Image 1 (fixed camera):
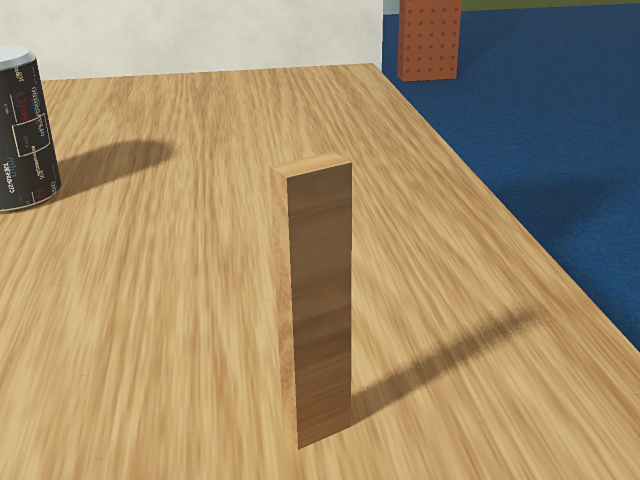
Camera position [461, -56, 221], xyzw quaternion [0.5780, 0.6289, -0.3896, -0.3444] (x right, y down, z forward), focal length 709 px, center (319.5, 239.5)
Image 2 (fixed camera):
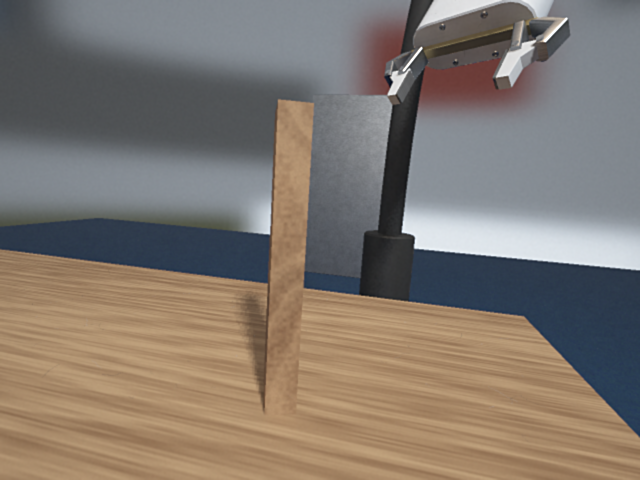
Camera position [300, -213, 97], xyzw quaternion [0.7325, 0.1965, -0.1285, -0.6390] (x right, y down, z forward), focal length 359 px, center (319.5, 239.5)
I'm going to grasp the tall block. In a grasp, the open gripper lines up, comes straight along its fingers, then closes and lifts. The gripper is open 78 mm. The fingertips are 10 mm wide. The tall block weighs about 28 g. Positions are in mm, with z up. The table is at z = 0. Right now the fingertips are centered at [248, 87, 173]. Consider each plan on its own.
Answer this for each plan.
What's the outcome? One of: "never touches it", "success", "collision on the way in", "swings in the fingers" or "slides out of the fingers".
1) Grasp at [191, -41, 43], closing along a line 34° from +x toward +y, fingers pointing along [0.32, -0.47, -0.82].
never touches it
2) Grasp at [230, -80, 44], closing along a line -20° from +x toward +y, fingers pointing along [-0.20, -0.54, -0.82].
slides out of the fingers
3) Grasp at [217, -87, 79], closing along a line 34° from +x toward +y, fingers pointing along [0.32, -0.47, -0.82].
success
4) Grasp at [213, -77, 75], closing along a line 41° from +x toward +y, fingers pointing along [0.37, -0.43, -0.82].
success
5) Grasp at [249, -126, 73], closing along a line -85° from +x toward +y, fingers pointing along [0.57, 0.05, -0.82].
collision on the way in
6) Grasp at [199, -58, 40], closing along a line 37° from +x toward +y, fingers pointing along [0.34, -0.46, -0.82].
never touches it
